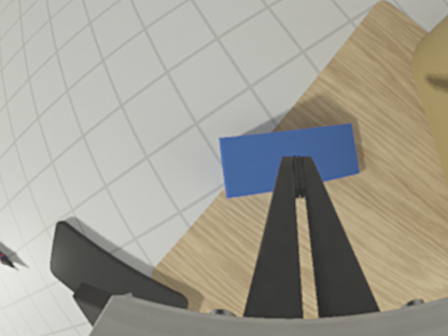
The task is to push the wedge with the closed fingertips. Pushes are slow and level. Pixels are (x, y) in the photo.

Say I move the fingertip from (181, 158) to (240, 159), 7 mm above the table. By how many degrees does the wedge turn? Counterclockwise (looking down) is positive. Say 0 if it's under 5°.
0

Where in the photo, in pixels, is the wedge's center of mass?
(276, 161)

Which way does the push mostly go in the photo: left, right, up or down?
right
